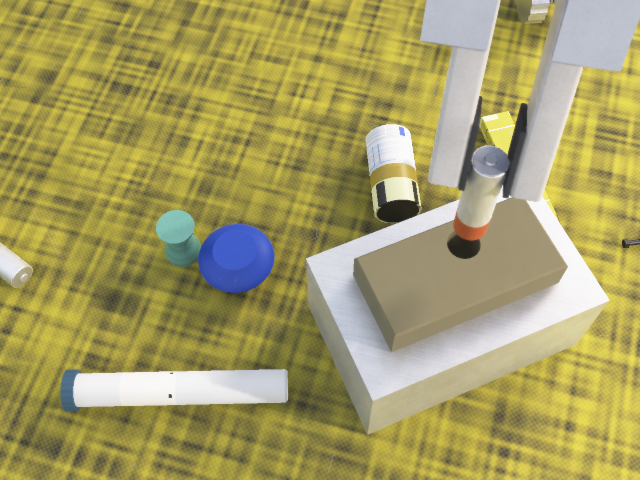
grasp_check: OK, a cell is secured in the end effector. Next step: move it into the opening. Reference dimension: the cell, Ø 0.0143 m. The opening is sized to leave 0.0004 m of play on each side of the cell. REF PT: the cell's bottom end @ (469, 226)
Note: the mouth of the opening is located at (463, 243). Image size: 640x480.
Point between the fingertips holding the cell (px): (484, 179)
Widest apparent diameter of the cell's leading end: 34 px
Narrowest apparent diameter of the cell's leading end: 29 px
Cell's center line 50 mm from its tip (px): (490, 160)
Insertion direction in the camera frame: [0.01, 0.47, 0.88]
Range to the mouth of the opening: 37.7 cm
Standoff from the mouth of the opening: 24 mm
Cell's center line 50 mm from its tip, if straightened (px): (490, 160)
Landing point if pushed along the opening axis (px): (462, 251)
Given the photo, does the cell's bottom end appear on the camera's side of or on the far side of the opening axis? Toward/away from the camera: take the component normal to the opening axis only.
Camera's side
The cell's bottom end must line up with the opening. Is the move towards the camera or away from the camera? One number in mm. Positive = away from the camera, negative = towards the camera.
4
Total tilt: 0 degrees
